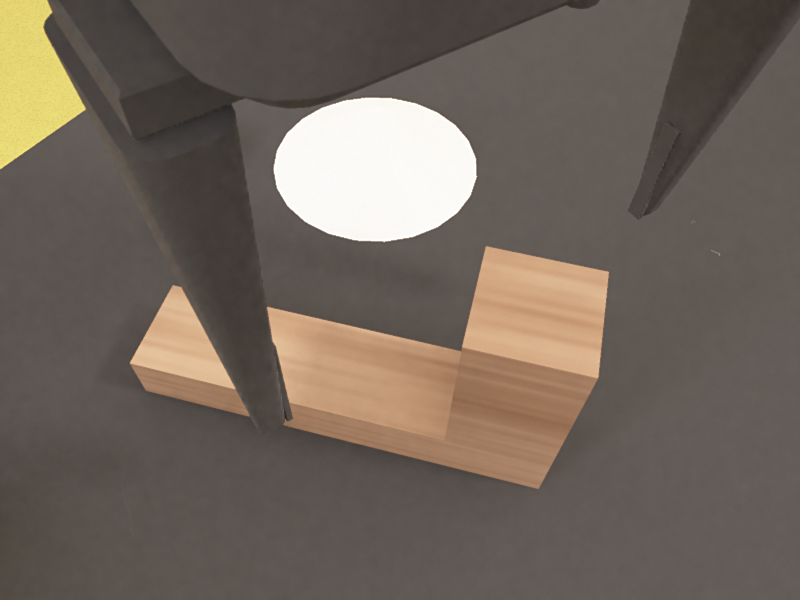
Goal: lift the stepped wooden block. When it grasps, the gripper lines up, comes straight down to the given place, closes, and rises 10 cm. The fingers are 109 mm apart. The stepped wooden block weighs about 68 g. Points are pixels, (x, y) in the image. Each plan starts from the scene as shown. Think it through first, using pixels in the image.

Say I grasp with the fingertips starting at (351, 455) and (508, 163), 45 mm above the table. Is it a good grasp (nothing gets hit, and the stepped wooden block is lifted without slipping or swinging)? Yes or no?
Way in: clear.
Between the pads: nothing. They close 8 mm to the side of it.
Answer: No

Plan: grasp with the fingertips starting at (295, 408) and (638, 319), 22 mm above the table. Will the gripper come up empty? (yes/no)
Way in: clear.
The fingers overlap it by 47 mm from their tips.
They meet a corner or a slope.
That's too steep for friction to hold.
Answer: yes
